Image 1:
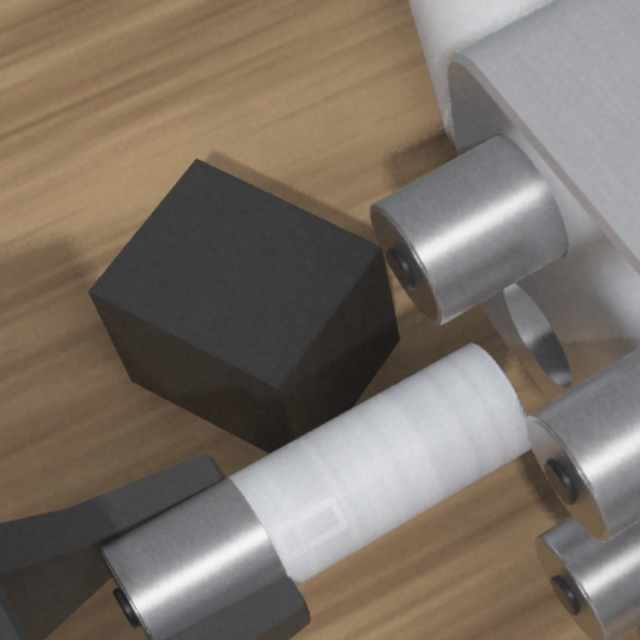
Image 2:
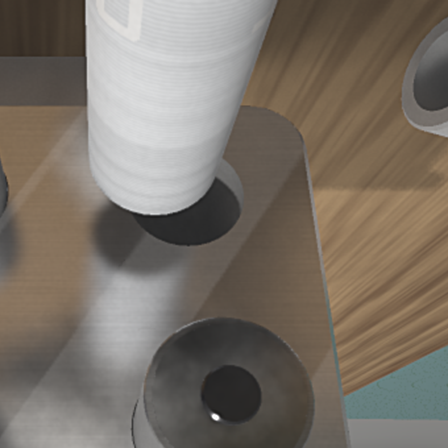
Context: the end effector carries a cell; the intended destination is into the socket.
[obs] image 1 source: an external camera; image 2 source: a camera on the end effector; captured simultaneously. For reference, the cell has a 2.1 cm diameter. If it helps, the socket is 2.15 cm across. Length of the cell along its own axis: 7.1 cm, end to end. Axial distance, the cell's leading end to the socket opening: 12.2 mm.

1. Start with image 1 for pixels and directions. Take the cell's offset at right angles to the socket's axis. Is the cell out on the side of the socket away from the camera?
No

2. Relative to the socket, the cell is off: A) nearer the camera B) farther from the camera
A

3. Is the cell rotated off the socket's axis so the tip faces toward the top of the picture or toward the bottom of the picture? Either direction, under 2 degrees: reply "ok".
ok

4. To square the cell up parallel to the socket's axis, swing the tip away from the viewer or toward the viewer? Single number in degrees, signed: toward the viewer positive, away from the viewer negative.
2
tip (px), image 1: [500, 396]
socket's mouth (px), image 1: [537, 335]
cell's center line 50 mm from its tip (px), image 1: [241, 543]
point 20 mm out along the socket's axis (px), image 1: [440, 392]
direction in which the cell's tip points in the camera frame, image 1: [0.83, -0.47, 0.31]
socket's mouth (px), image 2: [185, 193]
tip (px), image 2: [153, 158]
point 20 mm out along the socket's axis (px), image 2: [203, 121]
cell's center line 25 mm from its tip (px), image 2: [171, 43]
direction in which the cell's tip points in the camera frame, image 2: [0.00, 0.31, 0.95]
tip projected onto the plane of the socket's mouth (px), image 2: [147, 198]
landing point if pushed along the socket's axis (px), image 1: [559, 360]
